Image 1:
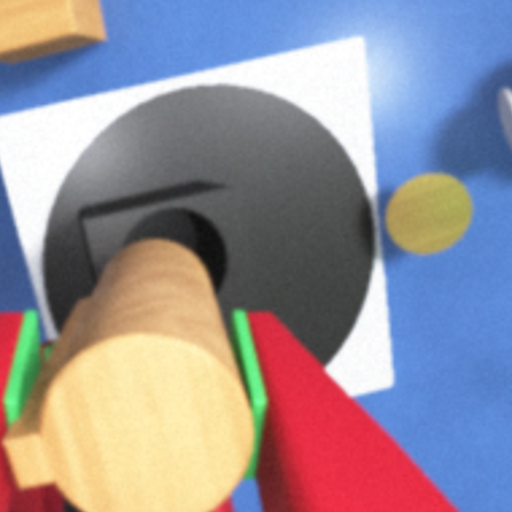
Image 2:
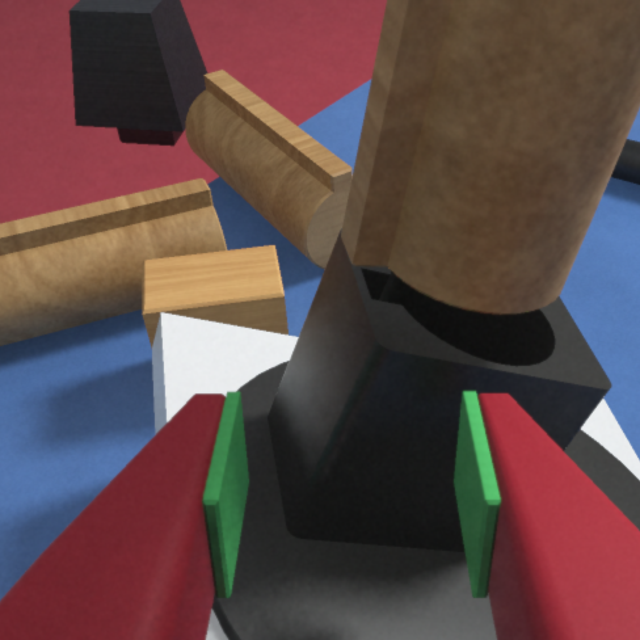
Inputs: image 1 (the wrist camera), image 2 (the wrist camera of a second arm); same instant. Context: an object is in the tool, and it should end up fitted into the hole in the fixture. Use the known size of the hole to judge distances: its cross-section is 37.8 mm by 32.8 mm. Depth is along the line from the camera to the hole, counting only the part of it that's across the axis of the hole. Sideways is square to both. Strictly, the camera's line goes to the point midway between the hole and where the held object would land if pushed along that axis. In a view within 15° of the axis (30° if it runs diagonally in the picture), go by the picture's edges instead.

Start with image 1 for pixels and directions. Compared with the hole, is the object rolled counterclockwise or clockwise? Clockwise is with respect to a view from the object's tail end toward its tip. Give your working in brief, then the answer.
Across its tip, its midline runs from [94, 310] to [216, 281]
Matched to the hole, that would run from [93, 308] to [216, 283]
So it's rolled about 2° counterclockwise
Answer: Counterclockwise

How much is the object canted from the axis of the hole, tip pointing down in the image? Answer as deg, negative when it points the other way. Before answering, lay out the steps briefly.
Tip at [154, 296]
50 mm back along its center line: [151, 348]
If it were straight, that would be at [190, 343]
The difference has a component of 4.2 px down in the image
At about 4.56 px/mm, that's 4.2 / 4.56 = 0.9 mm
Its tail end leans asin(0.9 / 50) = 1° that way, so its tip points up in the image
Answer: -1

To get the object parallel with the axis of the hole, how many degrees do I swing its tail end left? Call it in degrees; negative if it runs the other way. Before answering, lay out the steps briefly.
Tip at [154, 296]
50 mm back along its center line: [151, 348]
If it were straight, that would be at [190, 343]
The difference has a component of 39.0 px left
At about 4.66 px/mm, that's 39.0 / 4.66 = 8.4 mm
Its tail end leans asin(8.4 / 50) = 10° that way, so its tip points right
Answer: -10

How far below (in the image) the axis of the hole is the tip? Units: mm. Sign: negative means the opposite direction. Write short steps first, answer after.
Tip at [154, 296], hole at [173, 264]
Gap along the axis ≈ 11.4 mm
Pushed straight in, it lands at [148, 288]
Its miss has a component of 23.8 px down in the image
Scale that way ≈ 3.36 px/mm
Offset = 23.8 / 3.36 = 7.1 mm
Answer: 7.1

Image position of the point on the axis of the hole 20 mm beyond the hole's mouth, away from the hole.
[187, 275]

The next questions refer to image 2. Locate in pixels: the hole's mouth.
[474, 306]

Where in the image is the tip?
[468, 259]

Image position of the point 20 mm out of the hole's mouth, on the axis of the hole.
[528, 208]

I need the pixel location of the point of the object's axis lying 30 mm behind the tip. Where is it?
[530, 69]

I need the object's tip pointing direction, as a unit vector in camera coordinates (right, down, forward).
[-0.19, 0.70, 0.69]

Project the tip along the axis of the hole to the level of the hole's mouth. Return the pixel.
[439, 315]

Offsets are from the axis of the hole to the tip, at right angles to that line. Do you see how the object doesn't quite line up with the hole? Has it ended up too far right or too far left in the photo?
It's ended up too far left.

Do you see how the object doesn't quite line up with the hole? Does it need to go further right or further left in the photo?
It needs to go further right.

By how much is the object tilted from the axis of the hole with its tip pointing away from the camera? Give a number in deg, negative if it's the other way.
4

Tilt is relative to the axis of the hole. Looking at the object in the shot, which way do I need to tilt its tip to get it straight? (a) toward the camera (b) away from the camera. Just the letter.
a
